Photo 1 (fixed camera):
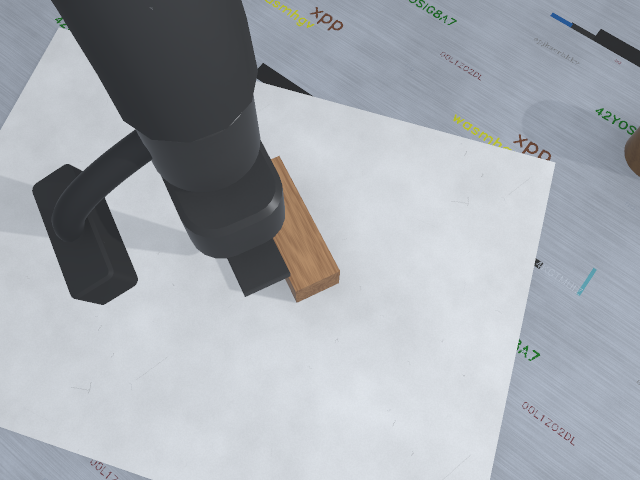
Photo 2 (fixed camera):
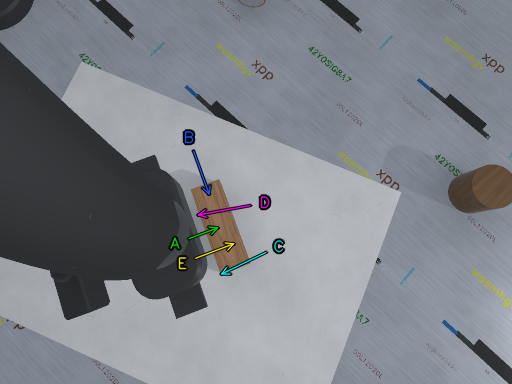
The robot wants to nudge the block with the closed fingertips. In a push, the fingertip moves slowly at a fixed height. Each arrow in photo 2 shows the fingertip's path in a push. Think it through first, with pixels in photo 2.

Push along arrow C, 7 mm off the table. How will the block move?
Center of mass: [221, 226]
Path: [266, 252] to [221, 274]
Looking along the push, its line passes 44 mm left of the center of mass.
Pushing on the left turns it clockwise.
Answer: It slides, and turns clockwise by about 35° (seen from above).
